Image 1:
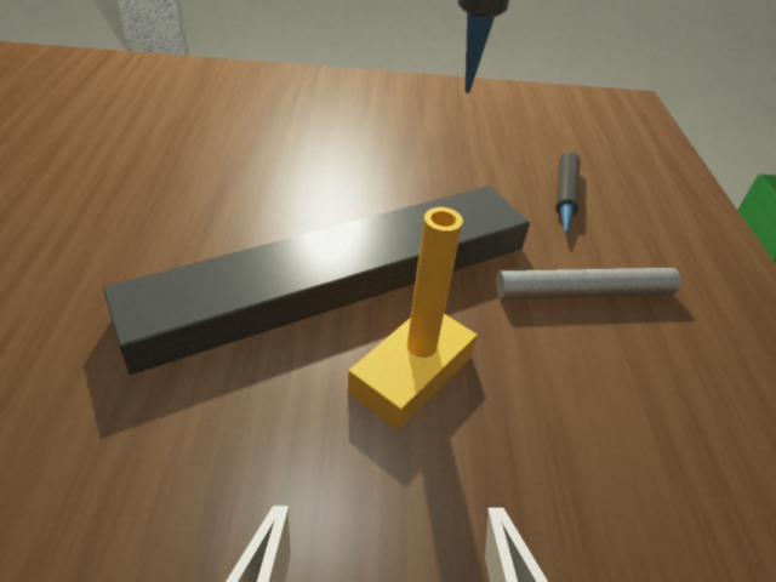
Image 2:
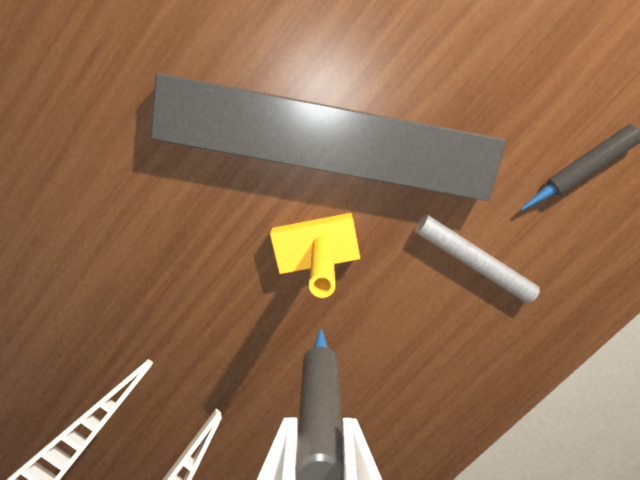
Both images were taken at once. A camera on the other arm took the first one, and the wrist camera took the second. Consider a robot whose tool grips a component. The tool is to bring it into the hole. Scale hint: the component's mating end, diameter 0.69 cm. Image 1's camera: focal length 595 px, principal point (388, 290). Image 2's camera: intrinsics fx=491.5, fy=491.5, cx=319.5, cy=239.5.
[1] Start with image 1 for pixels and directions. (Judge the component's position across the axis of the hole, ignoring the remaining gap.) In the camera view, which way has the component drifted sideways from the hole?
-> To the right

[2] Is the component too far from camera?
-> No

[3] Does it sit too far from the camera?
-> No.
